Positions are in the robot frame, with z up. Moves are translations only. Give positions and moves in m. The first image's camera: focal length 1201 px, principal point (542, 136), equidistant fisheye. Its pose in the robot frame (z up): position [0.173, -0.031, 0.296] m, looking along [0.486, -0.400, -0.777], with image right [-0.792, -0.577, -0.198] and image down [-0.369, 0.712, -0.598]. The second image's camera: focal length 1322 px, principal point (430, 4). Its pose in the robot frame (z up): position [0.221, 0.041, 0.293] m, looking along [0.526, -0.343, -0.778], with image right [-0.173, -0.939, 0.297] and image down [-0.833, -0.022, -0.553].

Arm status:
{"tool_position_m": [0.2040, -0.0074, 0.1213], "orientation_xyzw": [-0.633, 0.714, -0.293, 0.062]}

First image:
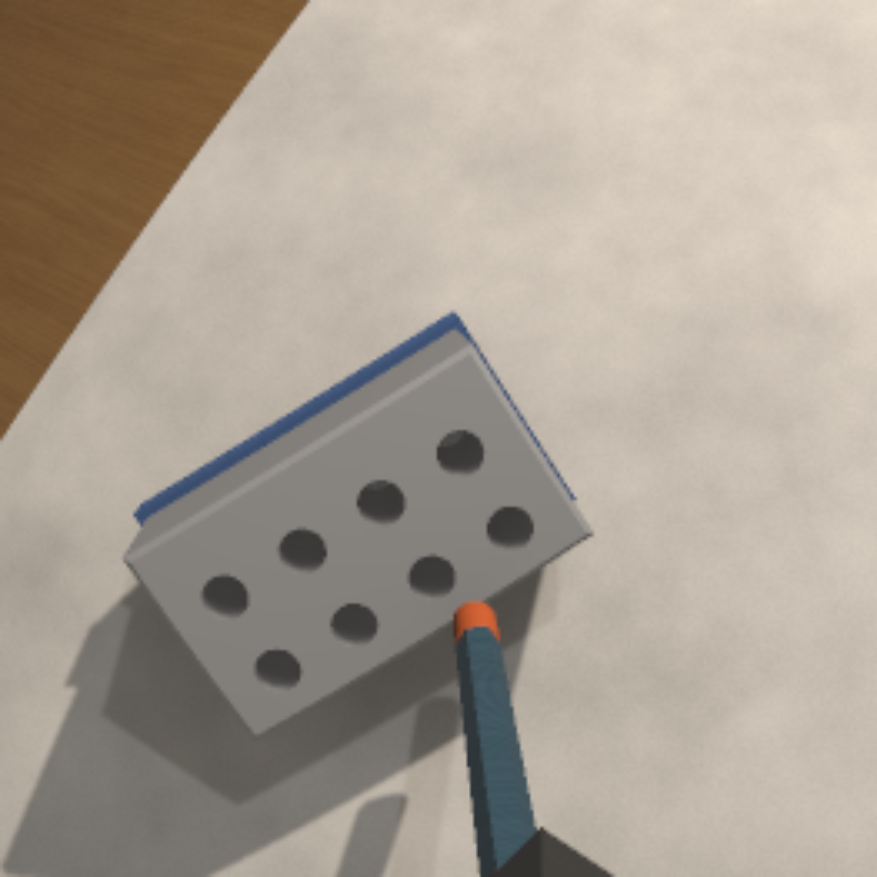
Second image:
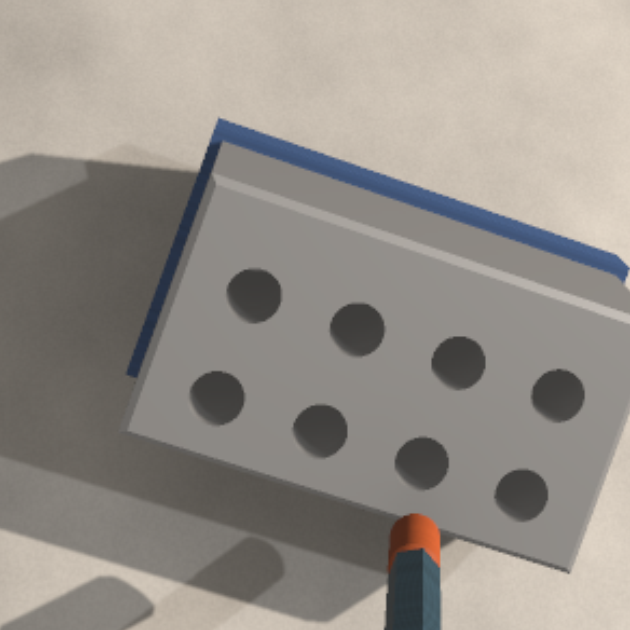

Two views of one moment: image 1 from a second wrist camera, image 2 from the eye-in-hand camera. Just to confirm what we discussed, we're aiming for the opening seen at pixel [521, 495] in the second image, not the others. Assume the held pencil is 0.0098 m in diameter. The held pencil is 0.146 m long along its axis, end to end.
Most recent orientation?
[-0.633, 0.714, -0.293, 0.062]
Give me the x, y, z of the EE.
[0.2040, -0.0074, 0.1213]
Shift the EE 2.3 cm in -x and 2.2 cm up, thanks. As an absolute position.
[0.1810, -0.0074, 0.1433]
